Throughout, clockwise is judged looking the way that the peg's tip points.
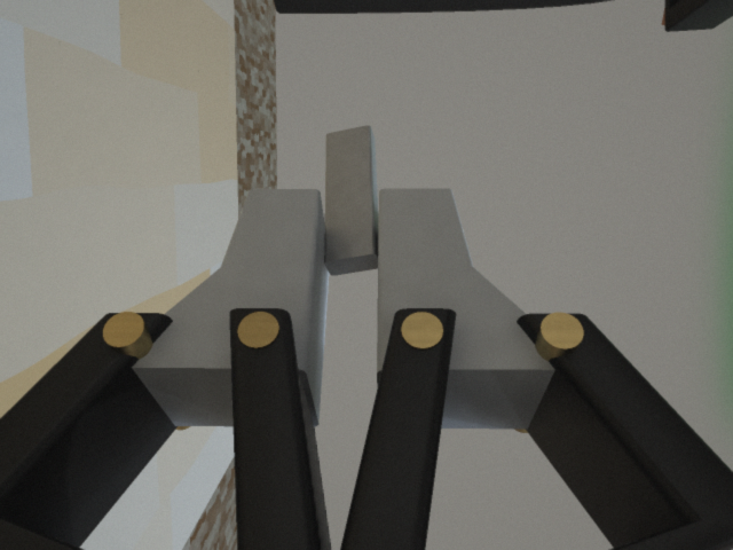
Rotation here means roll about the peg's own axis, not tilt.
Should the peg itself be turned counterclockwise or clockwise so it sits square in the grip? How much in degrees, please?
clockwise, 12°
